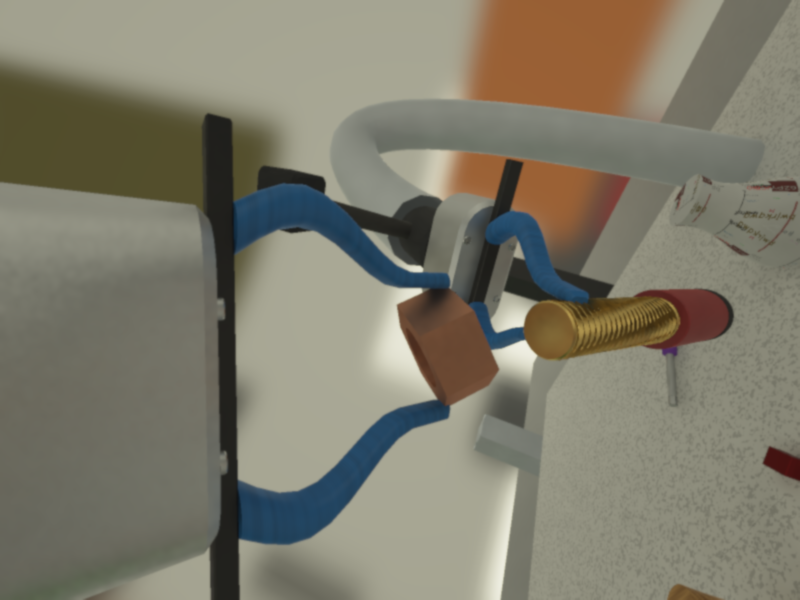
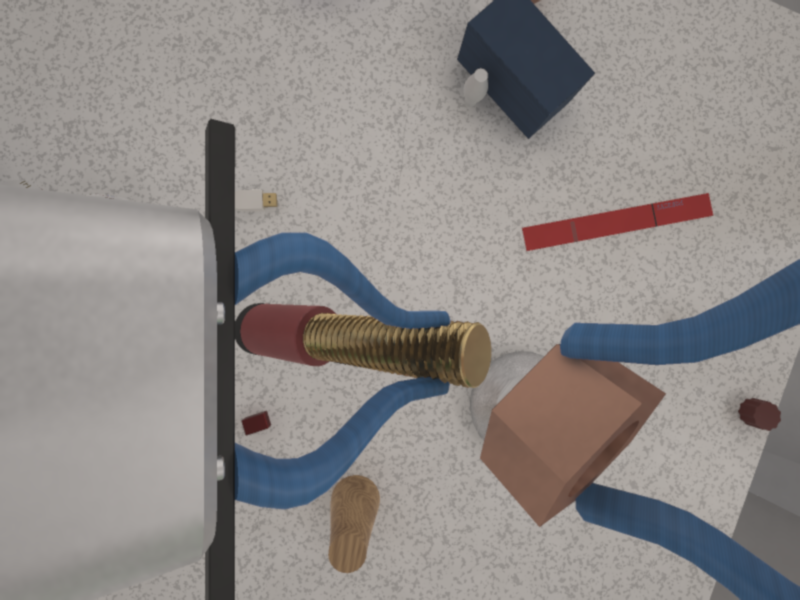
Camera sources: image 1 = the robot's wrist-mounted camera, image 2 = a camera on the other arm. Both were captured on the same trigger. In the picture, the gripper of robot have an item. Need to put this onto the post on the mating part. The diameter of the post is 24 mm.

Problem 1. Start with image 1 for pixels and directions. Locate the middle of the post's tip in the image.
(546, 330)
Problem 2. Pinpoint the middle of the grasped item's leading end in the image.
(466, 334)
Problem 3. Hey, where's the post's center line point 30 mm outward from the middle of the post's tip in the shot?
(491, 336)
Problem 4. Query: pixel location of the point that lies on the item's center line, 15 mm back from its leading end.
(432, 351)
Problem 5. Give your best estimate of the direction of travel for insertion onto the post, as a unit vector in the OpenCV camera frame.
[0.85, -0.02, 0.53]
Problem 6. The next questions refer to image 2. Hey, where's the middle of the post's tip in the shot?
(478, 355)
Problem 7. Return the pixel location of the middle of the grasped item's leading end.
(535, 399)
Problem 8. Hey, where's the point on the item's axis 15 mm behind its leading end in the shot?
(583, 441)
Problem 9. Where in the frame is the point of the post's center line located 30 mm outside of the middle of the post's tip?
(569, 366)
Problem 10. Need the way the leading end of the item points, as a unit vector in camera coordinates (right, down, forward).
[-0.55, -0.51, 0.66]
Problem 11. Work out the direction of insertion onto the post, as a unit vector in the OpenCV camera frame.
[-0.78, -0.01, 0.62]
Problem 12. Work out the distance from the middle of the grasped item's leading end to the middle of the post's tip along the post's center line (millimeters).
25.1
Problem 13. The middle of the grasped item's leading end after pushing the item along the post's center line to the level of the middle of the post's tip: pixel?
(455, 385)
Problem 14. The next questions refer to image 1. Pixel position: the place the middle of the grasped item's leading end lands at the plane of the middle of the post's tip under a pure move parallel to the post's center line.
(511, 330)
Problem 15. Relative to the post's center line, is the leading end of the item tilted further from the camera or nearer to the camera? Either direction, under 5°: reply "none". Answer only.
Nearer
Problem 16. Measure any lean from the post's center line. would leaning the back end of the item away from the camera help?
no
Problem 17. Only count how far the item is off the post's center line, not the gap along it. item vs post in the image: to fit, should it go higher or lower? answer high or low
low
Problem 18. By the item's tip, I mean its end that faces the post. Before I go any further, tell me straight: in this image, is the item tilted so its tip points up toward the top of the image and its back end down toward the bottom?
Yes
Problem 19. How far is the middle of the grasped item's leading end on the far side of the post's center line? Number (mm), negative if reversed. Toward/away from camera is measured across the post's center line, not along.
+17.4
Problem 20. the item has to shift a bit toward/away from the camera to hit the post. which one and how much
toward, 17.4 mm
